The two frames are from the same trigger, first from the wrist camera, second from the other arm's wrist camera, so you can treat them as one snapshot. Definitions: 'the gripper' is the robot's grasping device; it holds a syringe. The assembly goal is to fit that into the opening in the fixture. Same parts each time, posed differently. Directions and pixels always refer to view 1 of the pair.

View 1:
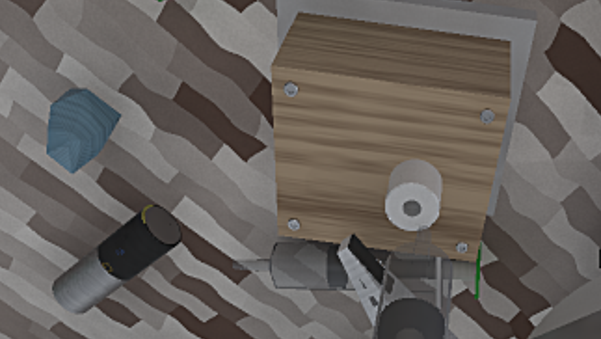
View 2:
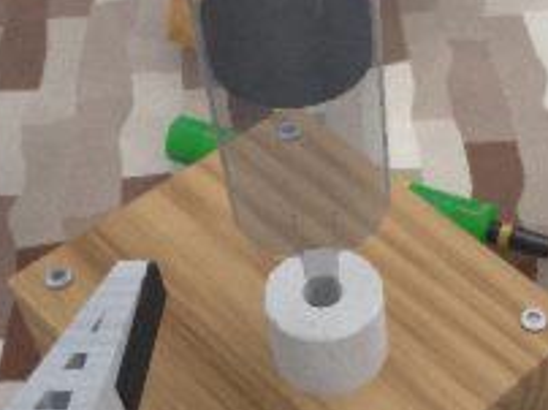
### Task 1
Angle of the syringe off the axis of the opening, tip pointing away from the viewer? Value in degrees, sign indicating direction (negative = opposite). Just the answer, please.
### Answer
0

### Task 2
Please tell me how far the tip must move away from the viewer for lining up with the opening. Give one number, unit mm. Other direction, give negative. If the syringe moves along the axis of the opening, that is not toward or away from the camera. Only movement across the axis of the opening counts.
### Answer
-2.9

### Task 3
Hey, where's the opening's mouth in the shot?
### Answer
[411, 208]

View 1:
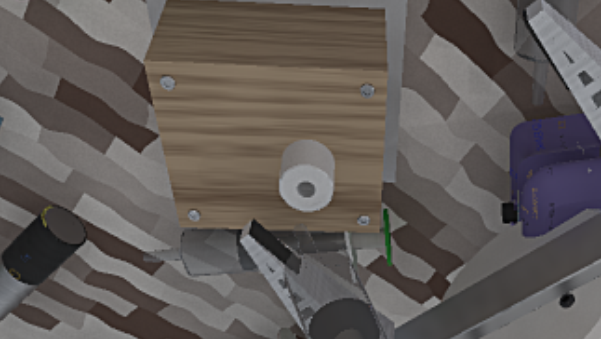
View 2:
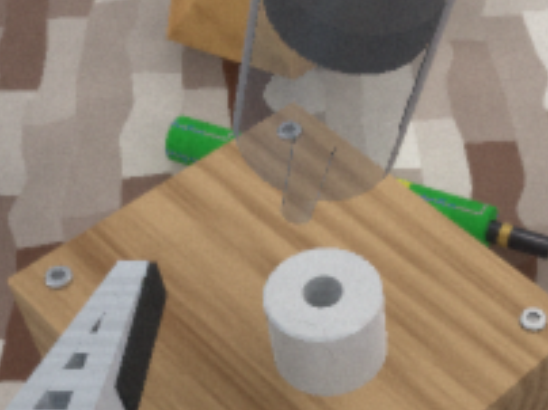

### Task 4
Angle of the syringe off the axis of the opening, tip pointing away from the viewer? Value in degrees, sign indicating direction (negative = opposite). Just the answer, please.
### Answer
4

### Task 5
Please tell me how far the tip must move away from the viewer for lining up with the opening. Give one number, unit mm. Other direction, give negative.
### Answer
-1.6

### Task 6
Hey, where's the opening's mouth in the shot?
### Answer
[306, 189]

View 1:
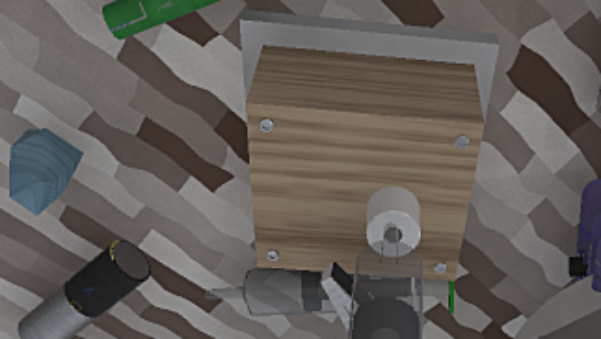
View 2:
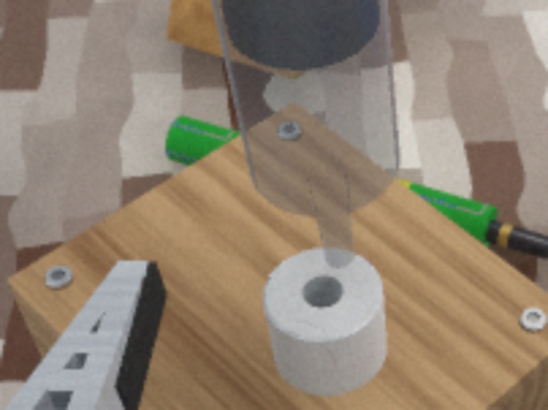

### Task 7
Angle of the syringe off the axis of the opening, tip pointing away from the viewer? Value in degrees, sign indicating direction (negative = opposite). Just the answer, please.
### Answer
-1

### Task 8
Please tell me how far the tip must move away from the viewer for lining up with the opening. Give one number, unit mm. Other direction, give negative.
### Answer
4.2

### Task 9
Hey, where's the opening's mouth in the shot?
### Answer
[393, 235]

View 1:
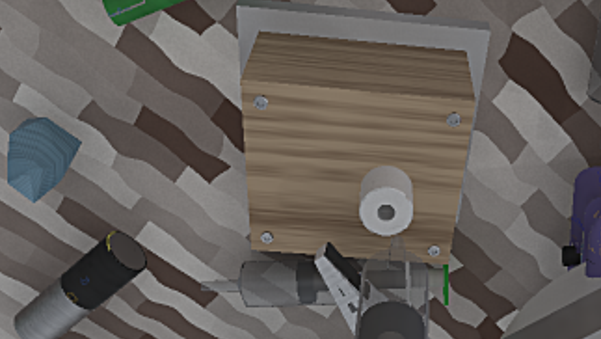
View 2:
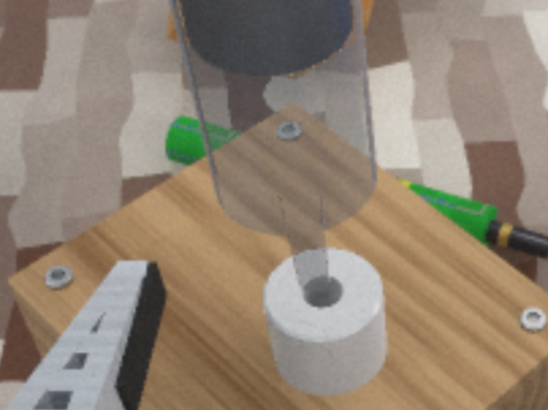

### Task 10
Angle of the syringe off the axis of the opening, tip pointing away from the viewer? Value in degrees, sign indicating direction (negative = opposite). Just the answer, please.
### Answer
1

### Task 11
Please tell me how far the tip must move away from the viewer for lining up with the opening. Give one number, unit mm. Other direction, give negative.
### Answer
-4.0

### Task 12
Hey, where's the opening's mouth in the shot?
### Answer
[386, 212]

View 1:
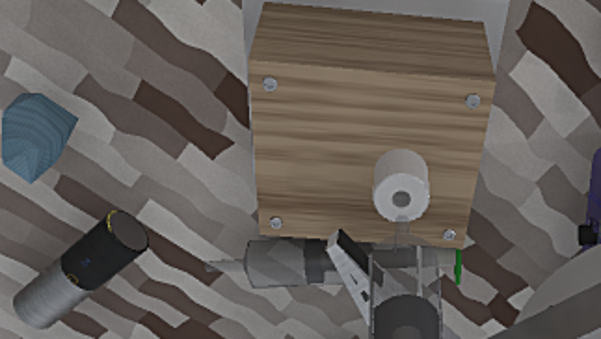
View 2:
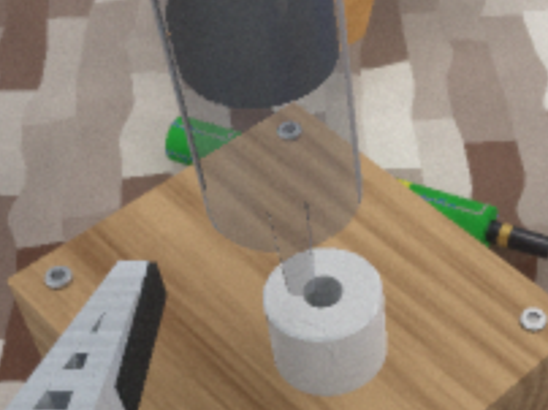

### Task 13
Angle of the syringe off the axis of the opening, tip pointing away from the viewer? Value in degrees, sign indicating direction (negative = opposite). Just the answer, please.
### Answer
-2

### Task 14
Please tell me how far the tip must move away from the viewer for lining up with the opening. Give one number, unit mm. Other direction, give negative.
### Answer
-3.6

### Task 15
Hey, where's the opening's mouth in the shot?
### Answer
[401, 199]
